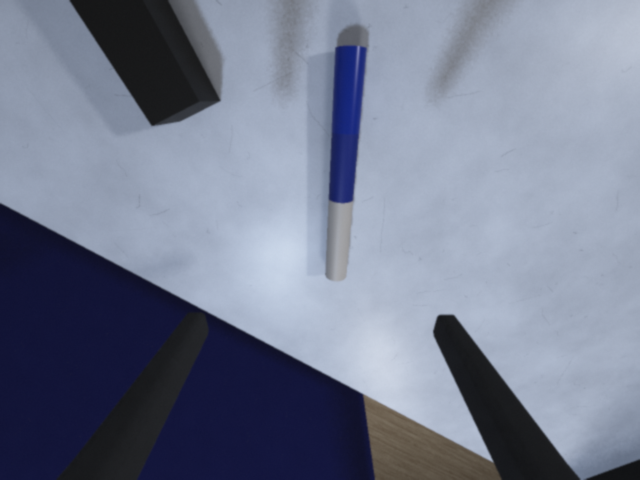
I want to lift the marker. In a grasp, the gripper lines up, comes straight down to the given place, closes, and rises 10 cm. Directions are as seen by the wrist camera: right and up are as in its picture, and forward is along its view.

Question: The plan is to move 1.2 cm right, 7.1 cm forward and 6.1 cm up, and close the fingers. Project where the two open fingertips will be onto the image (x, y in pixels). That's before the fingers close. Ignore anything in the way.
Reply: (276, 184) and (404, 184)

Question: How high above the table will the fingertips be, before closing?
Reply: 1.6 cm

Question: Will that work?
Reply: No

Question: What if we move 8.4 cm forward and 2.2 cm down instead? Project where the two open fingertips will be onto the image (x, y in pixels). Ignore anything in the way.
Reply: (261, 316) and (379, 317)

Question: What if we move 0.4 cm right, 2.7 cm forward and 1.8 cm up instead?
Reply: (242, 263) and (417, 264)

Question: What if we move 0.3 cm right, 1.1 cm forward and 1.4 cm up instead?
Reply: (227, 277) and (431, 278)

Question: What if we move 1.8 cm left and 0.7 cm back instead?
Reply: (138, 329) and (385, 331)

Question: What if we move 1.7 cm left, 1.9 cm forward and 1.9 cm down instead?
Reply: (184, 354) and (372, 356)

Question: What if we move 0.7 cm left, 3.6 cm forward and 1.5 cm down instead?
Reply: (223, 330) and (387, 332)

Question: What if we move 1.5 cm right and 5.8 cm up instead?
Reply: (250, 149) and (478, 150)

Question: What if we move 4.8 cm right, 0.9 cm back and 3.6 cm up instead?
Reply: (351, 212) and (605, 213)
